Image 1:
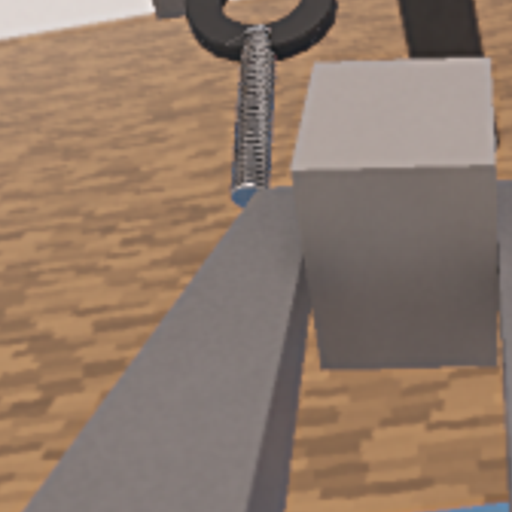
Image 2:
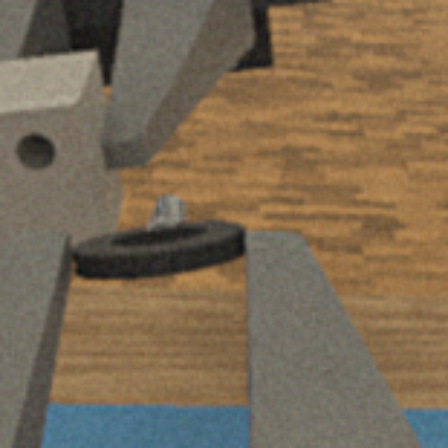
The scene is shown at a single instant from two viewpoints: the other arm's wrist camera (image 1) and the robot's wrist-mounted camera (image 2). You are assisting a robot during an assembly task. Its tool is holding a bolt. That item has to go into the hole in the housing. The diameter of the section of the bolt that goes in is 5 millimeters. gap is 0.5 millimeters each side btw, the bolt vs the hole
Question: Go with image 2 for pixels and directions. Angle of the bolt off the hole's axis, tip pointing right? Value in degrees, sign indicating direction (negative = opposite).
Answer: 4
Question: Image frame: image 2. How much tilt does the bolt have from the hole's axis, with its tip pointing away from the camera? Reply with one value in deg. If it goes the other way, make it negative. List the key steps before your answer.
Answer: Tip at (170, 209)
30 mm back along its center line: (162, 240)
If it were straight, that would be at (160, 304)
The difference has a component of 58.3 px towards the camera
At about 6.71 px/mm, that's 58.3 / 6.71 = 8.7 mm
Its tail end leans asin(8.7 / 30) = 17° that way, so its tip points away from the camera
Answer: 17
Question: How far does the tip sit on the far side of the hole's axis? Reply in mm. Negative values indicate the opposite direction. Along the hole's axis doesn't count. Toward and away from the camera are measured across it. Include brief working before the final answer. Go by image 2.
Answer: Image 2: tip at (170, 209), hole at (35, 152)
Image 1: tip at (249, 198), hole at (394, 116)
Let g be the gap along the axis, d the offset away from image 2's camera, and s the offset to the right in image 2
s ≈ 22.2 mm
In image 2 it looks 0.0 mm out along the axis: 0.4 g + 0.9 d - 0.15 s = 0.0
In image 1 it looks -12.0 mm out along the axis: 0.51 g - 0.74 d - 0.44 s = -12.0
Solving: g = 0.6 mm, d = 3.4 mm
Answer: 3.4
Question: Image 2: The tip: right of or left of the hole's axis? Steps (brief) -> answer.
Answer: Tip at (170, 209), hole at (35, 152)
Gap along the axis ≈ 0.8 mm
Pushed straight in, it lands at (170, 207)
Its miss has a component of 143.6 px right
Scale that way ≈ 6.47 px/mm
Offset = 143.6 / 6.47 = 22.2 mm
Answer: right
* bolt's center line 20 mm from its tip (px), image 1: (256, 83)
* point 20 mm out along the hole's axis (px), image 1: (400, 40)
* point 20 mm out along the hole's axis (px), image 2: (13, 206)
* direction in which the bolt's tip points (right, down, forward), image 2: [-0.05, -0.20, 0.98]
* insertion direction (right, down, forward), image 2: [-0.03, -0.49, 0.87]
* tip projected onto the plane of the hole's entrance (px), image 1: (248, 202)
